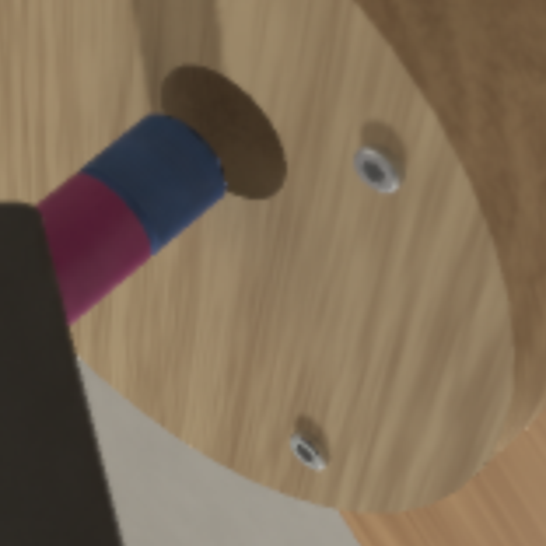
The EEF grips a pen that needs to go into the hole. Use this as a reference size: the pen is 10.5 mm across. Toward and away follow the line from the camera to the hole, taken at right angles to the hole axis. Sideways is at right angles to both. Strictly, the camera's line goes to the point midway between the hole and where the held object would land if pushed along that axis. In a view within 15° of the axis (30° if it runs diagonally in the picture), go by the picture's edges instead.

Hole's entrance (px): (220, 132)
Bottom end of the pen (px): (189, 151)
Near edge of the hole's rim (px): (258, 105)
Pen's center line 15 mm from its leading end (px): (77, 244)
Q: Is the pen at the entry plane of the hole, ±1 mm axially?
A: Yes
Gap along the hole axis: 0.7 mm
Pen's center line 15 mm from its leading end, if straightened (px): (77, 232)
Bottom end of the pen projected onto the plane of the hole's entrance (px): (194, 147)
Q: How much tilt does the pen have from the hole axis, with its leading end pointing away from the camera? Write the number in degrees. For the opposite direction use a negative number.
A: -7
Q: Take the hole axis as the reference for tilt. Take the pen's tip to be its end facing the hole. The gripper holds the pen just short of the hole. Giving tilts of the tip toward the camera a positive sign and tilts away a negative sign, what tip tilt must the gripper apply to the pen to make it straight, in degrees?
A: -7°
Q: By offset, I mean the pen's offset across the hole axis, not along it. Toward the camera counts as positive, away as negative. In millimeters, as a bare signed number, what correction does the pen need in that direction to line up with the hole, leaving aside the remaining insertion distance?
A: 5.1
